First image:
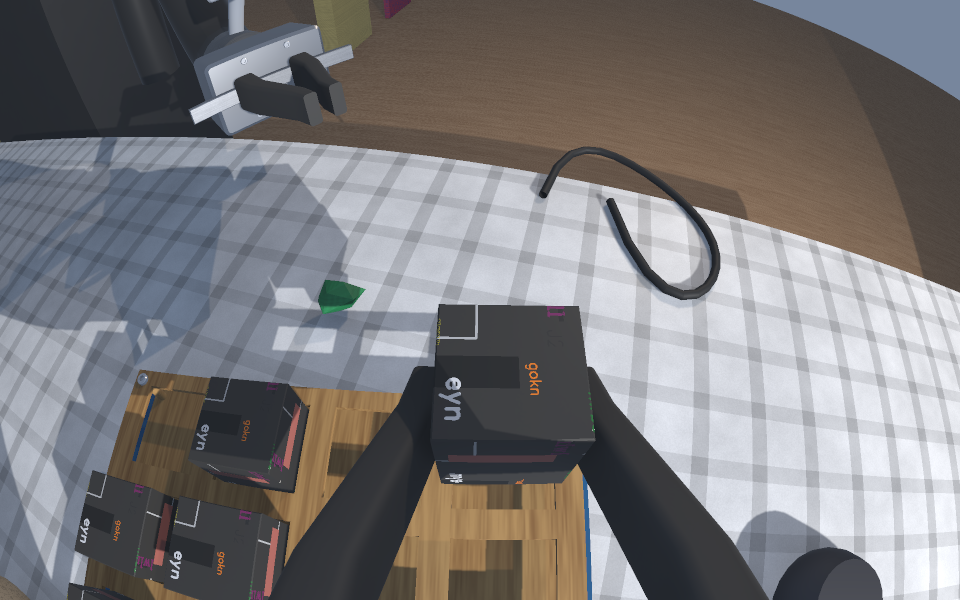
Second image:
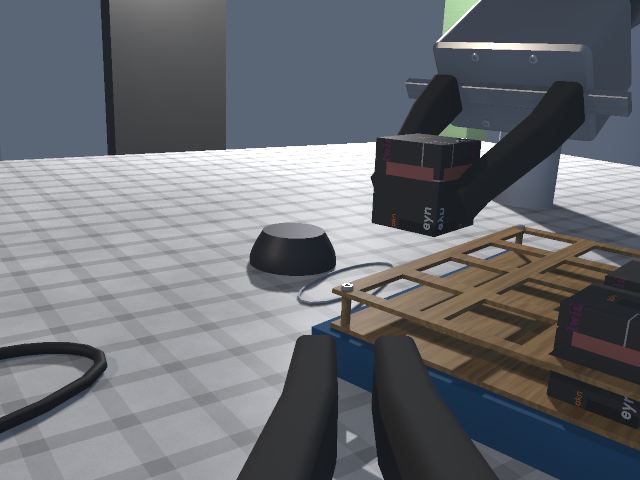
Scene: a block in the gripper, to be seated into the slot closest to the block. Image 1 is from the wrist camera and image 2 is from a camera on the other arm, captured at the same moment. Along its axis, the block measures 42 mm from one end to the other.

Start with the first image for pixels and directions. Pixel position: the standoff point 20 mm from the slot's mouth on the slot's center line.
(507, 445)
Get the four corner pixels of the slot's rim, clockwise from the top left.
(456, 413), (552, 415), (555, 509), (451, 508)
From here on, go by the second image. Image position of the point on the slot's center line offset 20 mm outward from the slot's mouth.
(414, 254)
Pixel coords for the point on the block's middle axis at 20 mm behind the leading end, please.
(425, 184)
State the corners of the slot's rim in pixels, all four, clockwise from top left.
(358, 290), (402, 274), (464, 292), (422, 311)
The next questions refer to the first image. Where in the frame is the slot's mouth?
(504, 460)
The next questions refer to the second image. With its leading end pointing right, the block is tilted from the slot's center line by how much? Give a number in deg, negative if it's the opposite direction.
0.4
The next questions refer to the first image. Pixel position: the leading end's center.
(501, 429)
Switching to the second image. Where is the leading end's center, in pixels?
(422, 224)
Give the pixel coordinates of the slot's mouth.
(411, 291)
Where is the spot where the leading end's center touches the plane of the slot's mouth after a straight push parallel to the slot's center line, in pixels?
(416, 292)
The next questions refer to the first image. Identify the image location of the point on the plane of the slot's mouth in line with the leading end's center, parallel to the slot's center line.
(496, 460)
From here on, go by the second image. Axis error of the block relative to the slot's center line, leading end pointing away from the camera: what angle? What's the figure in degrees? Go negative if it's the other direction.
-0.5
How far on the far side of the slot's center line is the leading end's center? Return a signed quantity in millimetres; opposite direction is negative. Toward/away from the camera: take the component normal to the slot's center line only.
-1.6
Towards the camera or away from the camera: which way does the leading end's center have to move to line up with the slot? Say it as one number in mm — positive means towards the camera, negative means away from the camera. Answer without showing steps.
-1.6
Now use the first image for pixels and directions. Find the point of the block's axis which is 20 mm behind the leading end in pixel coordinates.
(505, 404)
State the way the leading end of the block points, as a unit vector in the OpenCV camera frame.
[-0.02, 0.59, 0.81]
